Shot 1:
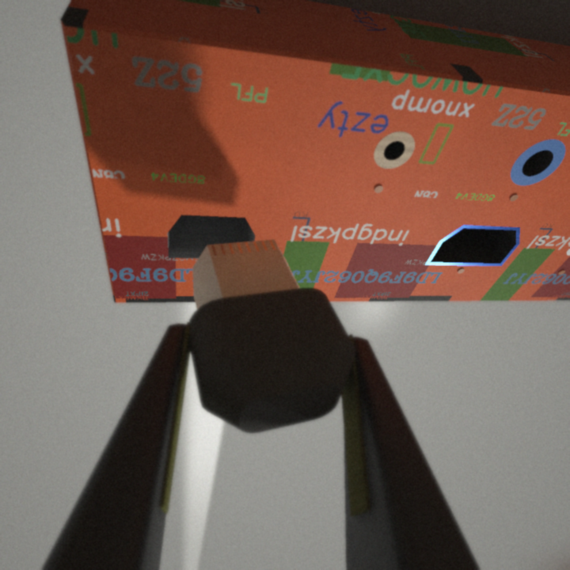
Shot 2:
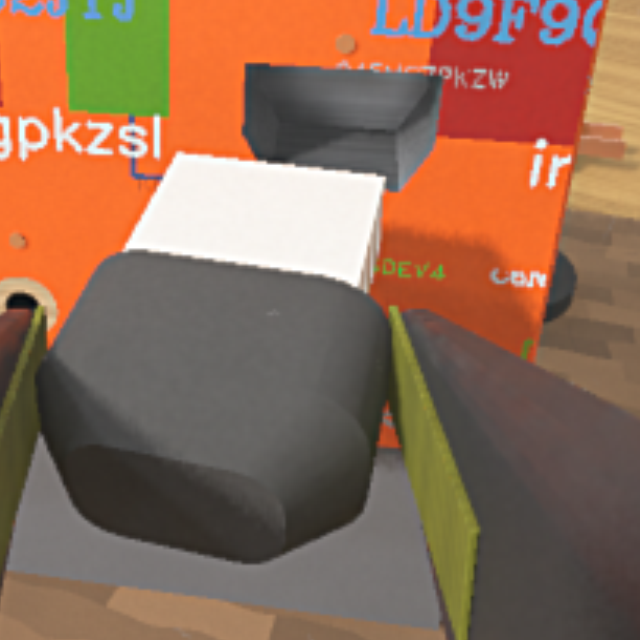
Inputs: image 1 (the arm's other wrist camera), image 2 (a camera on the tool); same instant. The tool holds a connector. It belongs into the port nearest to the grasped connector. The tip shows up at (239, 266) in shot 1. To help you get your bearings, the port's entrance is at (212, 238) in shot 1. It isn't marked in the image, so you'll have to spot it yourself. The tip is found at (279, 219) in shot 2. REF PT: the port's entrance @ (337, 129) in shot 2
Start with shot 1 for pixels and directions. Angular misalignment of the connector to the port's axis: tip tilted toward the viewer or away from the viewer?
Away
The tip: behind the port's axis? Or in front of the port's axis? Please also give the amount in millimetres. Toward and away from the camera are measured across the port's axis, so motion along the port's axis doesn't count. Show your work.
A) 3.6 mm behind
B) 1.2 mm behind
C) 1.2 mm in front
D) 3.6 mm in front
Shot 1: tip at (239, 266), port at (212, 238)
Shot 2: tip at (279, 219), port at (337, 129)
Let g be the gap along the axis, d the offset away from shot 1's camera, and s the offset to the right in shot 1
s ≈ 5.6 mm
In shot 1 it looks 6.2 mm out along the axis: 0.68 g + 0.73 d - 0.03 s = 6.2
In shot 2 it looks 9.2 mm out along the axis: 0.4 g - 0.91 d + 0.11 s = 9.2
Solving: g = 13.2 mm, d = -3.6 mm
=> D
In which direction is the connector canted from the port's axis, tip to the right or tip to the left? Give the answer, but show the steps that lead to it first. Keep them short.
Tip at (239, 266)
30 mm back along its center line: (280, 379)
If it were straight, that would be at (254, 394)
The difference has a component of 26.7 px to the right
At about 5.96 px/mm, that's 26.7 / 5.96 = 4.5 mm
Its back end leans asin(4.5 / 30) = 9° that way, so its tip points to the left
=> Left
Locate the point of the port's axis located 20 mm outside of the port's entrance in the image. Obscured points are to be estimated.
(216, 303)
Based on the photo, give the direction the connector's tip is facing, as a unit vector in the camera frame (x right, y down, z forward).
[-0.30, -0.65, 0.69]
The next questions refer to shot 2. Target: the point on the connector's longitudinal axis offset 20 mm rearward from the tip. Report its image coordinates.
(227, 357)
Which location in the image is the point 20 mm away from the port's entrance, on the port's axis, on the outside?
(331, 218)
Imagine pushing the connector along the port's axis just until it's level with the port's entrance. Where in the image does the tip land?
(288, 162)
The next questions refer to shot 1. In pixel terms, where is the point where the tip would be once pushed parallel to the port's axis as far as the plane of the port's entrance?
(235, 225)
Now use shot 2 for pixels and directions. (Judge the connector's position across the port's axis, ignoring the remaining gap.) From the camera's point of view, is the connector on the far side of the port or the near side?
The far side
